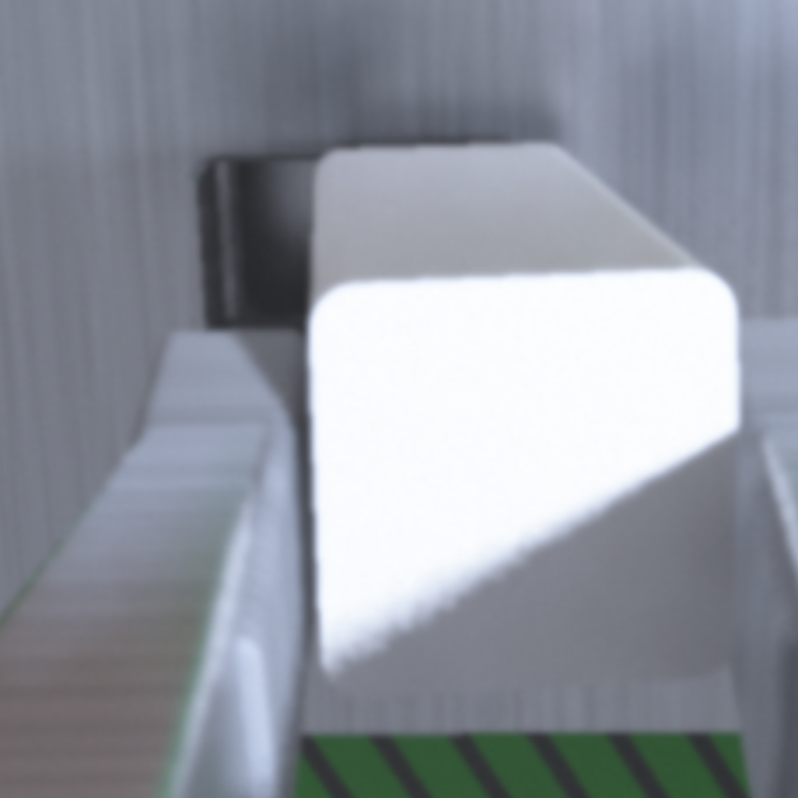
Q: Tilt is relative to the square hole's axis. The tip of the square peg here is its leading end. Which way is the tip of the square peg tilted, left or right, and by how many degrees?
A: Left, 4.6 degrees
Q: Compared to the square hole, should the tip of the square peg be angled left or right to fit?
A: Right.
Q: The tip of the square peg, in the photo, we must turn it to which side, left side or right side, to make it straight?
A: right
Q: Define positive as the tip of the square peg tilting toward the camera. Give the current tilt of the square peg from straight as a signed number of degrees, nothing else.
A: -8.9
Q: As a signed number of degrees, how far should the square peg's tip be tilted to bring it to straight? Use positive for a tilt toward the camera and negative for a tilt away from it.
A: +8.9°
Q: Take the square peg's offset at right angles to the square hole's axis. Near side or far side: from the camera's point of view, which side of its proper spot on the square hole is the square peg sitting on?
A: Near side
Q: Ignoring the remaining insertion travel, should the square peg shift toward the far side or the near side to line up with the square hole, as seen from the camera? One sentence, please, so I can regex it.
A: It should shift toward the far side.
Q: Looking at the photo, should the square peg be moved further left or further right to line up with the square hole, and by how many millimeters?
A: Further left, 12.2 mm
